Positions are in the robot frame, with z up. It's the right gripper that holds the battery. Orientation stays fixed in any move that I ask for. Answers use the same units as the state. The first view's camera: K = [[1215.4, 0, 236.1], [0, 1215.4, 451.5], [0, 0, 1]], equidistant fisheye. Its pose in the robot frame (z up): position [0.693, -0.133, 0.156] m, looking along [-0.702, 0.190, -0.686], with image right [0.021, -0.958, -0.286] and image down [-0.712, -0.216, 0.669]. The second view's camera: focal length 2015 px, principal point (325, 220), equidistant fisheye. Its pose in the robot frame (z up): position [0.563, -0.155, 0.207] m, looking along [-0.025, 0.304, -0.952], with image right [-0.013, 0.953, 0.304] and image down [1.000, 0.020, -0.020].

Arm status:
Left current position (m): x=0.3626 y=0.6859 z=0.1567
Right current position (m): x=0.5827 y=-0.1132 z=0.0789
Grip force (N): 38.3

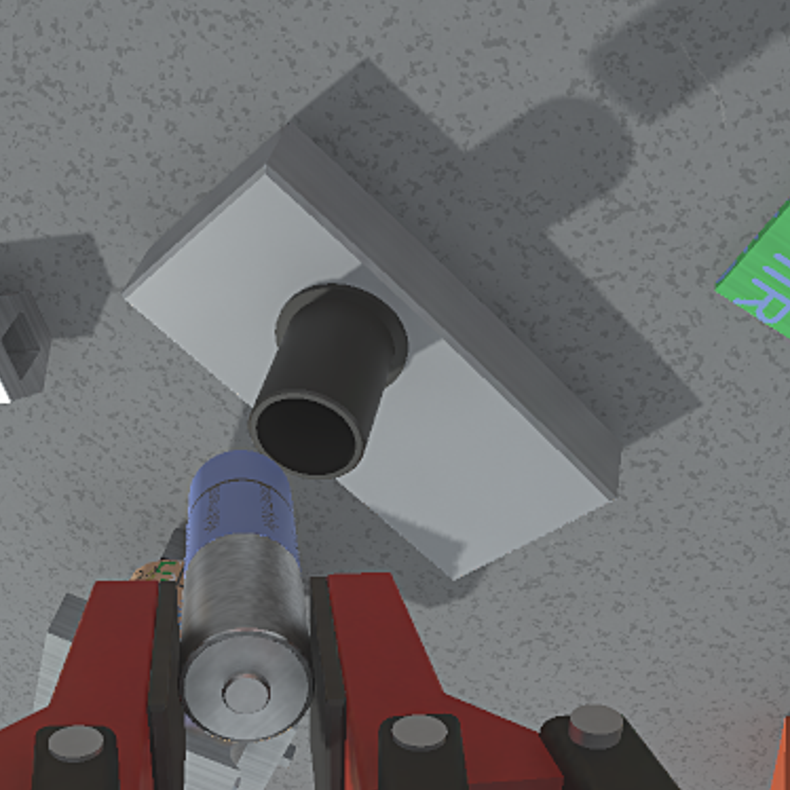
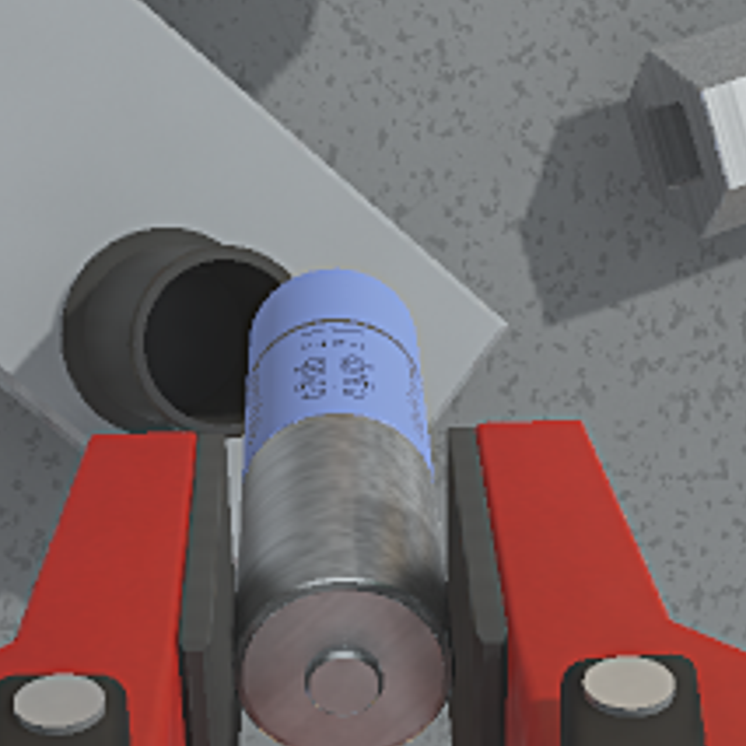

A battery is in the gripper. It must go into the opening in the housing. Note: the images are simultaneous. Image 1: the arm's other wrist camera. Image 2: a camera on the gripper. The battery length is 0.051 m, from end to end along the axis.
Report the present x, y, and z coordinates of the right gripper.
x=0.5827 y=-0.1132 z=0.0789
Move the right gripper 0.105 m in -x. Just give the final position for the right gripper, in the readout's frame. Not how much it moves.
x=0.4777 y=-0.1132 z=0.0789
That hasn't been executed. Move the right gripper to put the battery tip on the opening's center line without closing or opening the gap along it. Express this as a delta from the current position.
x=0.0004 y=-0.0059 z=0.0000
